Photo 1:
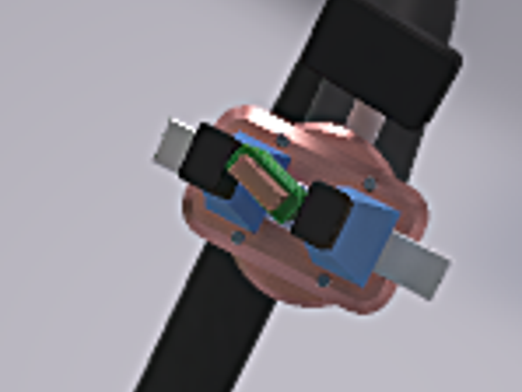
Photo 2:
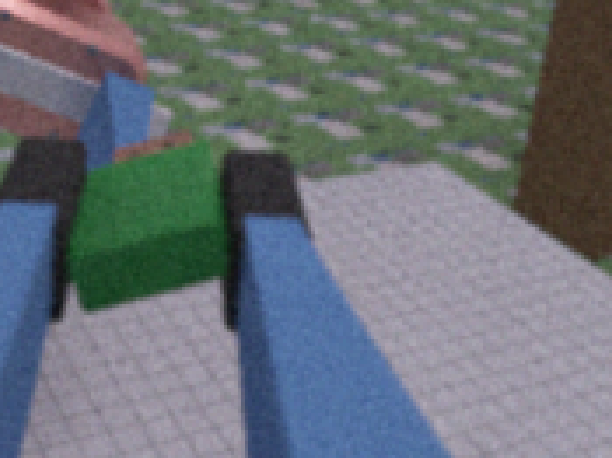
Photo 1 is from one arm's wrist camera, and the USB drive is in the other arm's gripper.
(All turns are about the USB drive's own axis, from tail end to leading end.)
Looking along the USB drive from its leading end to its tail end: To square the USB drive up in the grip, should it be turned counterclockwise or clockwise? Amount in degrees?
19° counterclockwise
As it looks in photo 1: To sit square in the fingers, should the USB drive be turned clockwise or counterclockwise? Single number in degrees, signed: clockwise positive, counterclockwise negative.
-19
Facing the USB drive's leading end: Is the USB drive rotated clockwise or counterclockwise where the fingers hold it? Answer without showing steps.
clockwise
